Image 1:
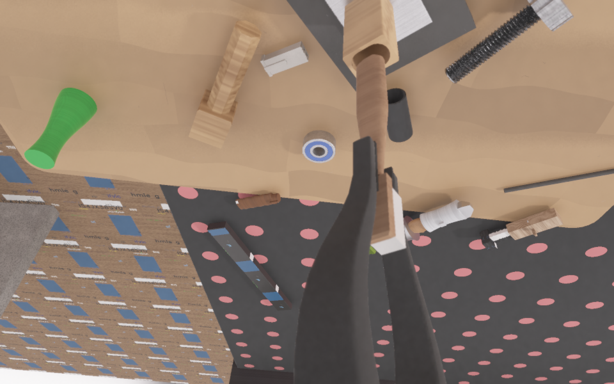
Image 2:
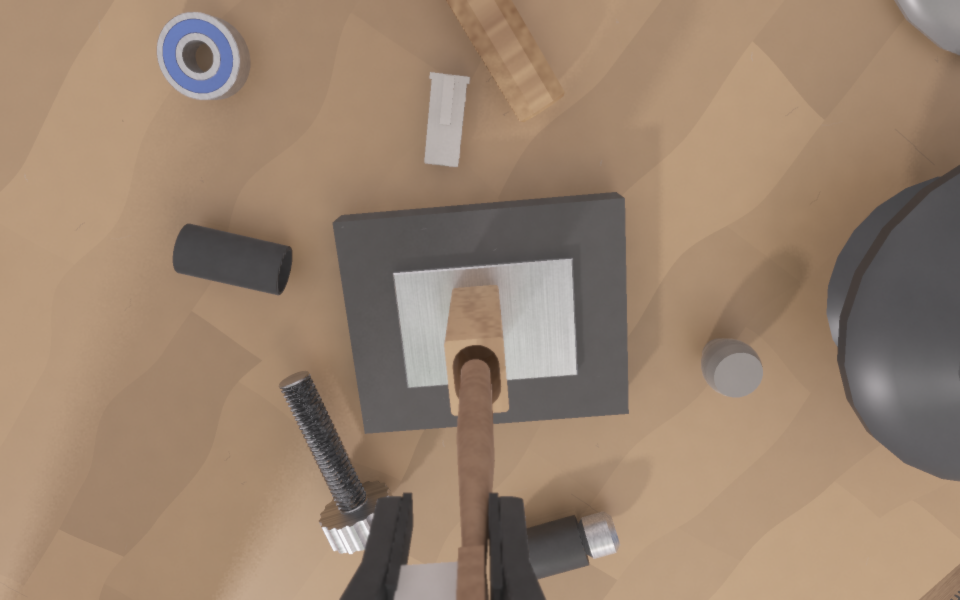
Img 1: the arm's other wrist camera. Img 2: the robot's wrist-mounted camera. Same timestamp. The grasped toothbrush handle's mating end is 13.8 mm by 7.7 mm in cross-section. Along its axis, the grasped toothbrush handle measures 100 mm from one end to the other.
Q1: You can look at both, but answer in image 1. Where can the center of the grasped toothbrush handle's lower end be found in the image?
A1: [370, 60]
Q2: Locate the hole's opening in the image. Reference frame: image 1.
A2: [370, 59]
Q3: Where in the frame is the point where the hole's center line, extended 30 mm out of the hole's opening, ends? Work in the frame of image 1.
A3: [372, 99]
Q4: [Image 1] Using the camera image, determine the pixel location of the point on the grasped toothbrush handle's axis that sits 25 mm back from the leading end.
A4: [371, 93]
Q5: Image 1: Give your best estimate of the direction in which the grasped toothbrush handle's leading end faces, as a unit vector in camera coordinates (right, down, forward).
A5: [0.08, -0.77, 0.64]
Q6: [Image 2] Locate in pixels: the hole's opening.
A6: [477, 377]
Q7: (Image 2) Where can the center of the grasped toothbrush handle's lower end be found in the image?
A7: [476, 377]
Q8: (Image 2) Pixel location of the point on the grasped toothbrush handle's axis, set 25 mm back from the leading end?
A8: [476, 422]
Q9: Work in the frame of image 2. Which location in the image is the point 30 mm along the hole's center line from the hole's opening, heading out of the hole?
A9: [476, 431]
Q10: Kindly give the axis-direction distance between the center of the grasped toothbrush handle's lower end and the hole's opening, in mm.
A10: 0.8
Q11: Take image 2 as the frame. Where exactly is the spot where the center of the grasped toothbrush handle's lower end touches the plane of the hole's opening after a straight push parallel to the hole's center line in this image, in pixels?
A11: [476, 376]
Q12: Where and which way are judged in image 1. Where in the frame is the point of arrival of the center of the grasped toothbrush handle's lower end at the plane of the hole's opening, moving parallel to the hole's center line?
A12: [370, 59]
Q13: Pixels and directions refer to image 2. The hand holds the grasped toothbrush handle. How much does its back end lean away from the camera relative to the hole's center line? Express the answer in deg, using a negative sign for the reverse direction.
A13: 0
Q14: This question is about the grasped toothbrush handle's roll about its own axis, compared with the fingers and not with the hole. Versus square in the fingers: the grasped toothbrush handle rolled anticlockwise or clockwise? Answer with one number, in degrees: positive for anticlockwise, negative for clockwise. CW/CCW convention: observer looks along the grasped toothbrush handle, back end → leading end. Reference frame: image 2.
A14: +5
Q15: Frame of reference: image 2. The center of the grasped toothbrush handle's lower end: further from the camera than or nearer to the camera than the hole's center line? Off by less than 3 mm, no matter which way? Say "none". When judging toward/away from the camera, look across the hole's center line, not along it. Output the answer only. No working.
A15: none
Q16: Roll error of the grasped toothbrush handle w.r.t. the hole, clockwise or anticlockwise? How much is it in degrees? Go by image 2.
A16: 0°
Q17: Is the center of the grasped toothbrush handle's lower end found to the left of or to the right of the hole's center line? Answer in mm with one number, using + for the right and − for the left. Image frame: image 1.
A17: -0.2
